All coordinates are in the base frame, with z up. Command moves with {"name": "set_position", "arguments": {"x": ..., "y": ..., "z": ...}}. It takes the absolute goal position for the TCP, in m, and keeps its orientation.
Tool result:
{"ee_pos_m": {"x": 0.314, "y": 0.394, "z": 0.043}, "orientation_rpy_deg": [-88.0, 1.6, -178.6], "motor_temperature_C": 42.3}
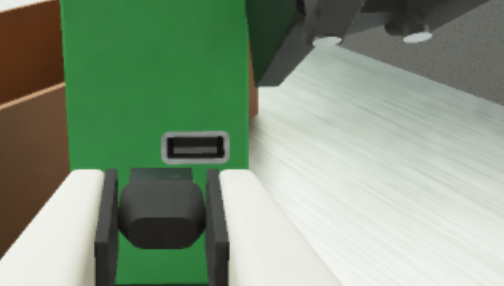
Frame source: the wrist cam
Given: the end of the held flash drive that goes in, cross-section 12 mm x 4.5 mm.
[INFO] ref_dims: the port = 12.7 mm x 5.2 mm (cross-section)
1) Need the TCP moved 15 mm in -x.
{"name": "set_position", "arguments": {"x": 0.299, "y": 0.394, "z": 0.043}}
